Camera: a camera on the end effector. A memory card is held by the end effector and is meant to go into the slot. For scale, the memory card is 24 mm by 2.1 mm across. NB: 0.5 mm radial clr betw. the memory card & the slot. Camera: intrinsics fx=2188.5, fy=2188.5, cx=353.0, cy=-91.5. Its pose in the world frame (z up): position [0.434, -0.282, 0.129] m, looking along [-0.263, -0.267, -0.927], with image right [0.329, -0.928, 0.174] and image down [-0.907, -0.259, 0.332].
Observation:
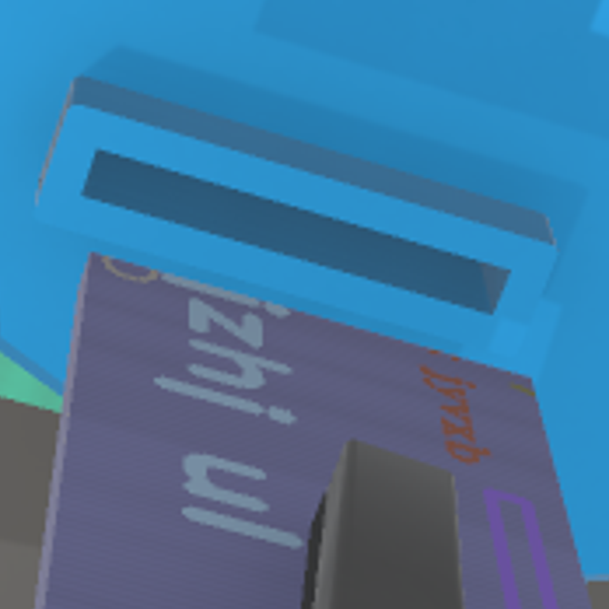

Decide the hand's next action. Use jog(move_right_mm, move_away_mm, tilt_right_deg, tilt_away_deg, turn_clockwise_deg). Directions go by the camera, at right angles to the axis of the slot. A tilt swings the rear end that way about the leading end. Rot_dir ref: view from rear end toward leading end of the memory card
jog(-0.1, 0.4, 0, 0, 0)
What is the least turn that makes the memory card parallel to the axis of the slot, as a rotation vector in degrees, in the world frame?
[0, 0, 0]
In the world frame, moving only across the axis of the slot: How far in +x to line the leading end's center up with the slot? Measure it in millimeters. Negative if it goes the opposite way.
-0.4
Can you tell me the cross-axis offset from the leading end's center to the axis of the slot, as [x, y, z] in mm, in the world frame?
[-0.4, -0.1, 0.0]
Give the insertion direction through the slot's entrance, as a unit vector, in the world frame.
[0.00, -0.12, -0.99]
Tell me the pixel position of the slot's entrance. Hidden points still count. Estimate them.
[298, 233]
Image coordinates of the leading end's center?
[307, 330]
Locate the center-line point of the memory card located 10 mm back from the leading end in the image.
[315, 433]
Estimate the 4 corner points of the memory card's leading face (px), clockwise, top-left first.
[90, 249], [530, 375], [516, 409], [78, 285]
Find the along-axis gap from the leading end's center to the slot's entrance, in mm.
12.4 mm
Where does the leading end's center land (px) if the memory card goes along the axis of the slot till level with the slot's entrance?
[299, 226]
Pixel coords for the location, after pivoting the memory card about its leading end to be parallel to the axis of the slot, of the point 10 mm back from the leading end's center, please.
[315, 432]
